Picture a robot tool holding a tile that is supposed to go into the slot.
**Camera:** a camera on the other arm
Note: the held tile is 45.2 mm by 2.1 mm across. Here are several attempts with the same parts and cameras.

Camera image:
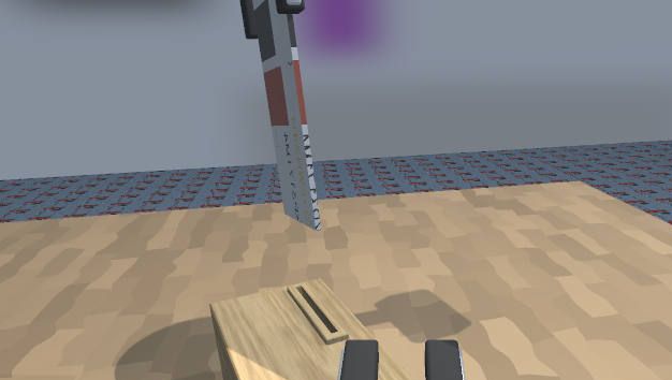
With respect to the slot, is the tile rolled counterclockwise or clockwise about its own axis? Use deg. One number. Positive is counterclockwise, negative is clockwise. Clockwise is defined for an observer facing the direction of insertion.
0

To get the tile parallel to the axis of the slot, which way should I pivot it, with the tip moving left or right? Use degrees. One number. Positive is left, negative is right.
2

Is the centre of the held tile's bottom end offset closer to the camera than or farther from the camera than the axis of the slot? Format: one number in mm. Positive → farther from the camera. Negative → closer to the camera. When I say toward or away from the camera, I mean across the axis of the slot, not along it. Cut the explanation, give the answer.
15

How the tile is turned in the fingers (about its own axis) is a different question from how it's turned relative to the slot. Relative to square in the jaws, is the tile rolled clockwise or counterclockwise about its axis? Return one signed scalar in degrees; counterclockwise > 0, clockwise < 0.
0

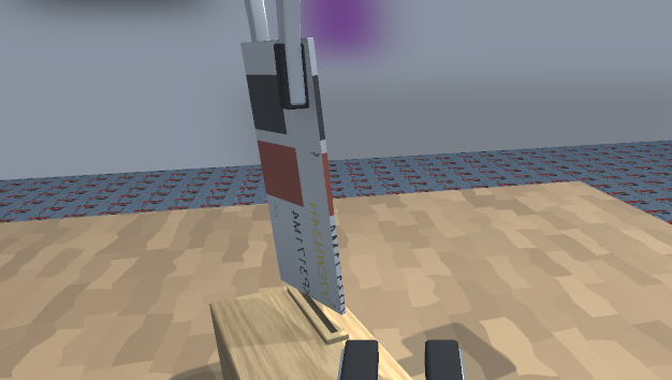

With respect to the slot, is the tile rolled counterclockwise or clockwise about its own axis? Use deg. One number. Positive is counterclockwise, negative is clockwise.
14

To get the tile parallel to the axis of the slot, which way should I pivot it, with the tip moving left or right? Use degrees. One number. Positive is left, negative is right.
2

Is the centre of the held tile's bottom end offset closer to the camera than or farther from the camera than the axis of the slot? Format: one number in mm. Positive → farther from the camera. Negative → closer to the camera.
-2

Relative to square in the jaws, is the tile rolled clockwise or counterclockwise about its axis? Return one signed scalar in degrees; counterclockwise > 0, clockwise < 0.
14

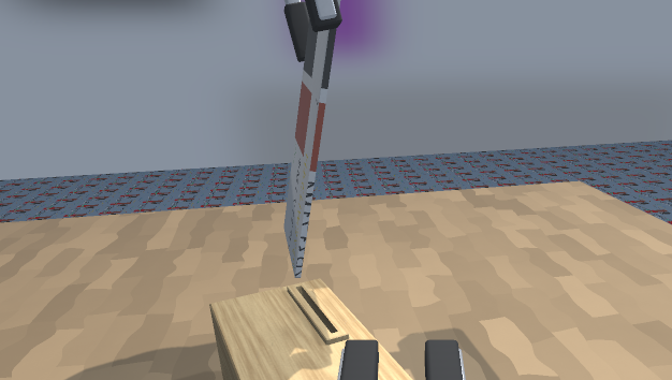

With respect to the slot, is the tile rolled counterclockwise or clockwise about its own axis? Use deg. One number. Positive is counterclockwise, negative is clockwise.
-11

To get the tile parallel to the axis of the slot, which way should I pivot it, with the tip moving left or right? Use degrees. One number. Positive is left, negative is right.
-12

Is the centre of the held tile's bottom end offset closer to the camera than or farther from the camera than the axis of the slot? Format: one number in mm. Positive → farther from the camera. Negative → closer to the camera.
-2

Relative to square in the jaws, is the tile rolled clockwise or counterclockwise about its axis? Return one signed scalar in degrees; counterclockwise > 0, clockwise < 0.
3

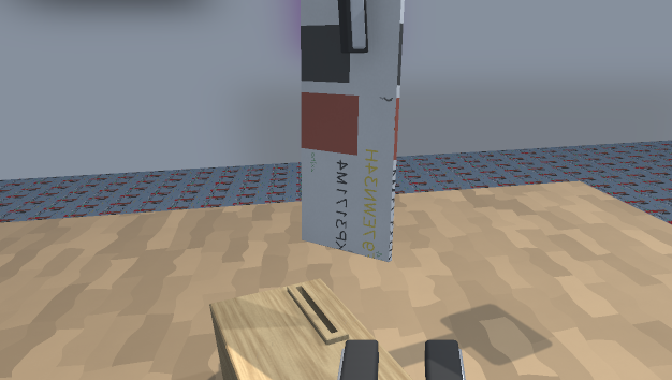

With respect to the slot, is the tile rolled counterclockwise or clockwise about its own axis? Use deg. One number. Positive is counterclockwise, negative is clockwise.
29

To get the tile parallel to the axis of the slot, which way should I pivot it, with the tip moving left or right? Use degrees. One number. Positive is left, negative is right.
-5

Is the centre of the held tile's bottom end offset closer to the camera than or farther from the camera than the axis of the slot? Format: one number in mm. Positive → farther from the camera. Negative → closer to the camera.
4

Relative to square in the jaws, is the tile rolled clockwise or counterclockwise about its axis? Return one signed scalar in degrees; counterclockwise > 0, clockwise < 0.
29

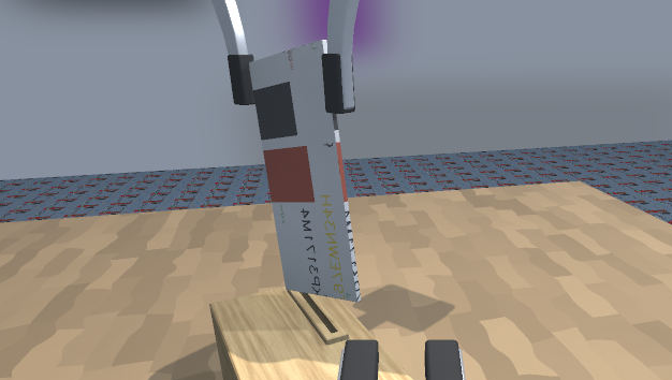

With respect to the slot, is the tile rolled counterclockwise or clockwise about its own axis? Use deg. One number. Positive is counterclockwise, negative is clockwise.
23

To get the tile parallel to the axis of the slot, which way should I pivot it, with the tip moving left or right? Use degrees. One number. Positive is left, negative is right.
3

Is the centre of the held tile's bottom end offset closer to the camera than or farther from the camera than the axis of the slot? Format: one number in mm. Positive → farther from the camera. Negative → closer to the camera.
2

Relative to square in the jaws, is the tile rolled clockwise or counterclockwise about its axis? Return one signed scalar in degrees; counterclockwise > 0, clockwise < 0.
0
